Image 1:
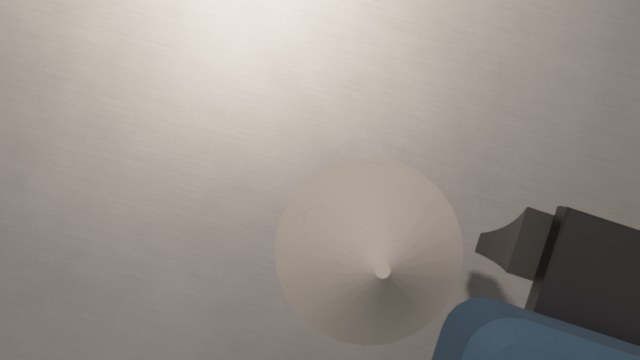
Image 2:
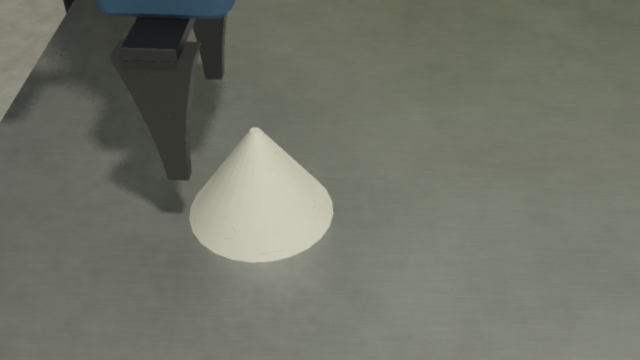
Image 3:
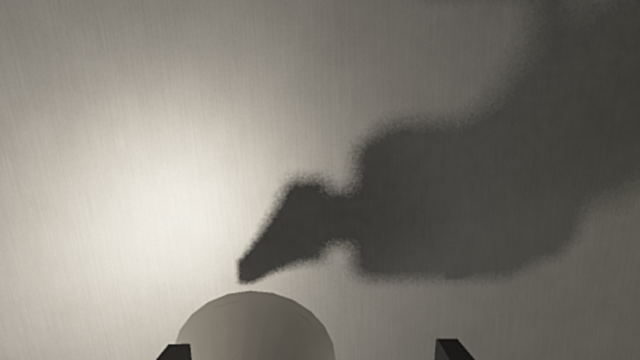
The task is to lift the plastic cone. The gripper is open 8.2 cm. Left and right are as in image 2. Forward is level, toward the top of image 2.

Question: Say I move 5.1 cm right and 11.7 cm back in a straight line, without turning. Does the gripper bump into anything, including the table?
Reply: Yes
